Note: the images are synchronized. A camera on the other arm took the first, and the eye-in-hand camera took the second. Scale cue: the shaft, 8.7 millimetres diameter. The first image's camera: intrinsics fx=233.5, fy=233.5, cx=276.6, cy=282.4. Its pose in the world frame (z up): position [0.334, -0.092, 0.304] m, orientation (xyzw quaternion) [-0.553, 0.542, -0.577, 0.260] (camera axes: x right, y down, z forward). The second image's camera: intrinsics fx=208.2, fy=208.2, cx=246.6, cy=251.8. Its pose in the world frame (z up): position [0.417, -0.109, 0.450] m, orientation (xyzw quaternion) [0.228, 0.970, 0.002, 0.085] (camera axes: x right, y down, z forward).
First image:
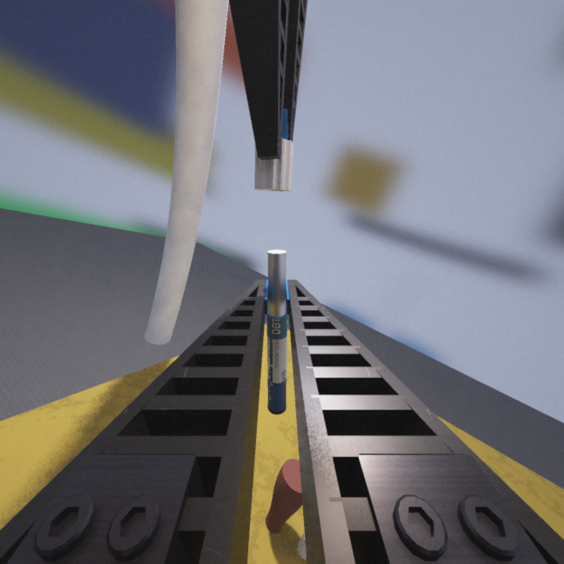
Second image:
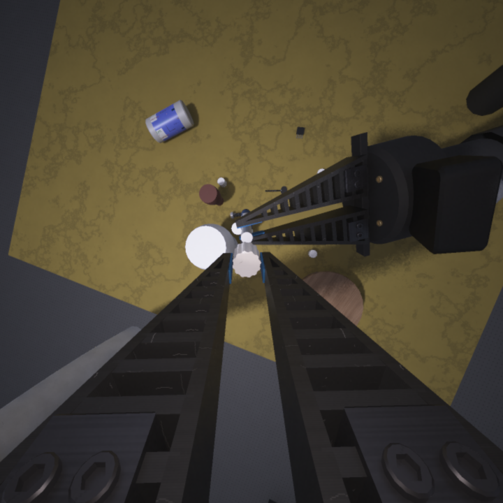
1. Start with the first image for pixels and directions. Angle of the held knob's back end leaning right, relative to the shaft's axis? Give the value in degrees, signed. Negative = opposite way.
2

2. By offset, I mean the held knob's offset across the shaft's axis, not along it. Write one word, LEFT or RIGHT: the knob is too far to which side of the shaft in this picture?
LEFT
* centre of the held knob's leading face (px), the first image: [273, 190]
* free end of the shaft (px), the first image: [277, 251]
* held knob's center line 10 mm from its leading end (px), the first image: [273, 164]
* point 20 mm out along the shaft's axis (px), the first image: [277, 206]
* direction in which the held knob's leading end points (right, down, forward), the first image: [-0.04, 0.95, 0.32]
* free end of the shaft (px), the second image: [246, 237]
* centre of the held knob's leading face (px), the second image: [246, 253]
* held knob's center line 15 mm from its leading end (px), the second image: [246, 262]
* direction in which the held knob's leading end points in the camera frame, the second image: [-0.01, -0.33, 0.94]
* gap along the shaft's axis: 27 mm
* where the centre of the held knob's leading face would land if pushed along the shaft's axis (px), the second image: [246, 240]
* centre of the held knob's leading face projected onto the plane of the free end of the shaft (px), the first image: [273, 251]

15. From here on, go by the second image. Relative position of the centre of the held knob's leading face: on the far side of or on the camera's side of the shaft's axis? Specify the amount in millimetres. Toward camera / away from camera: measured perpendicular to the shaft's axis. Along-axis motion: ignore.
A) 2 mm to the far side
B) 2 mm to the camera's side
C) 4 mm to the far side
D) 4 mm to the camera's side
A

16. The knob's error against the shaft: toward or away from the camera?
Away

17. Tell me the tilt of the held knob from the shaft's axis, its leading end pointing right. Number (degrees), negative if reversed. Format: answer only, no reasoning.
0

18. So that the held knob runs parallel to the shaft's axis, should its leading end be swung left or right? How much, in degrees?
0 degrees
